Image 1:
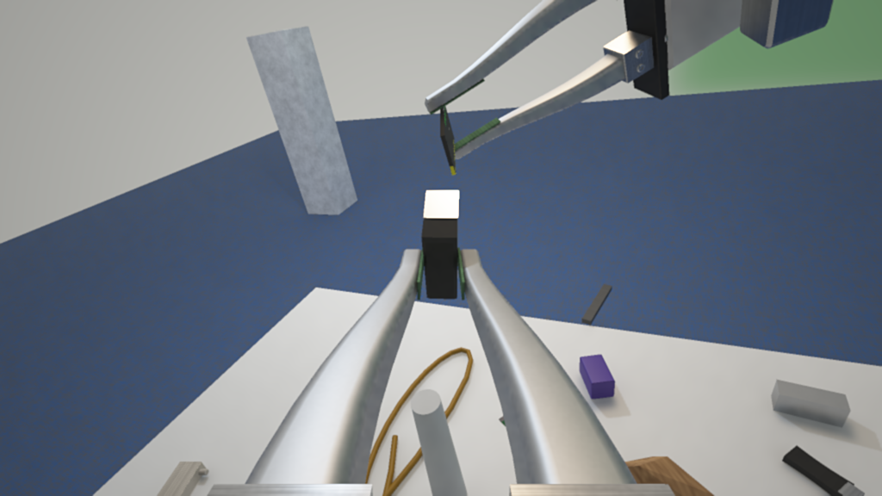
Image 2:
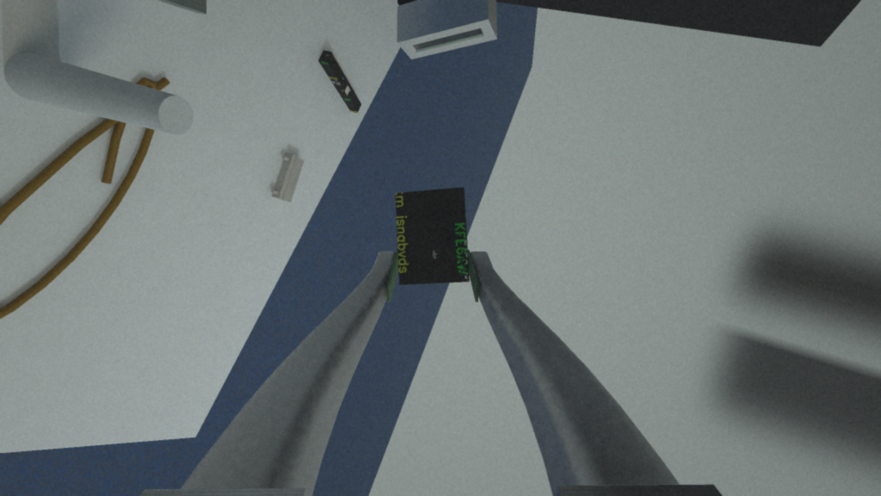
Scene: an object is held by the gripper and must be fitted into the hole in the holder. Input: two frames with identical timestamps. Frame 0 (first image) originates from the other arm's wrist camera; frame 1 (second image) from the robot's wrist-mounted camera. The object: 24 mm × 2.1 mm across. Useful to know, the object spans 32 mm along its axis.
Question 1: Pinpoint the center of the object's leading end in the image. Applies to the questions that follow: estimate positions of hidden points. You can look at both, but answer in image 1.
(448, 156)
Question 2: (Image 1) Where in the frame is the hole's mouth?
(443, 224)
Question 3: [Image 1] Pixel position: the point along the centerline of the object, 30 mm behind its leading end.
(447, 121)
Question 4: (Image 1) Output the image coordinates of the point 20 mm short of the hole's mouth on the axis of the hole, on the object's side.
(445, 190)
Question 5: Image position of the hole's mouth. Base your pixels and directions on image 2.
(446, 40)
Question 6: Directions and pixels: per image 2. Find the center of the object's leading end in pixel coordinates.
(429, 190)
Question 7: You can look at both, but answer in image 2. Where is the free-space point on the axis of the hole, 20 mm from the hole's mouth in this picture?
(446, 95)
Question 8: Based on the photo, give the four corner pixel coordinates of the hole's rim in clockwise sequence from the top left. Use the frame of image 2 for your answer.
(412, 46), (479, 29), (482, 35), (416, 51)
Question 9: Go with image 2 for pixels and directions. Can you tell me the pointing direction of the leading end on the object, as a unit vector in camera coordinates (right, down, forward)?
[-0.05, -1.00, 0.06]
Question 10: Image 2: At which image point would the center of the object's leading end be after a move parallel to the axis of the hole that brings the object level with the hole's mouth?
(429, 44)
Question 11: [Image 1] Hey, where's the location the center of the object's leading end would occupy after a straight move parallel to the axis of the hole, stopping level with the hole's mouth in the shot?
(444, 235)
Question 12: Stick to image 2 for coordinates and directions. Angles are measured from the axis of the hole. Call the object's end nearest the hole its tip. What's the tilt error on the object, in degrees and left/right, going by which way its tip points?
2.9° left
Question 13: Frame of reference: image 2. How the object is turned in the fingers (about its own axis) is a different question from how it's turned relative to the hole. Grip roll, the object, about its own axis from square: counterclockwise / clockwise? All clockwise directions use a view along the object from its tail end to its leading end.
counterclockwise
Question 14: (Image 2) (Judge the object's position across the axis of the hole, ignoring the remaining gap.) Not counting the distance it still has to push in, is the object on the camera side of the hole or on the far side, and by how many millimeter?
On the far side, 2.4 mm.
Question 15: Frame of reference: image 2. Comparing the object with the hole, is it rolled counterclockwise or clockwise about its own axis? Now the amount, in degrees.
clockwise, 12.7°
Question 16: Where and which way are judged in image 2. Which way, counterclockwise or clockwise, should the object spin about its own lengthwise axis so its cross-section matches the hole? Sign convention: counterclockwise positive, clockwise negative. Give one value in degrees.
+12.7
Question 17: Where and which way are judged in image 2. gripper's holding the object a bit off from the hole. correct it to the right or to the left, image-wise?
to the right
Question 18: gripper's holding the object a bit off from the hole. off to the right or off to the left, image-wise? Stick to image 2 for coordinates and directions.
to the left
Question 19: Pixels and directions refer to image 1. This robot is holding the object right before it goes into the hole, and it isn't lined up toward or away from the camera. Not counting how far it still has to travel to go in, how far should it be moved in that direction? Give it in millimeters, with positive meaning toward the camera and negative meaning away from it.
+6.4 mm
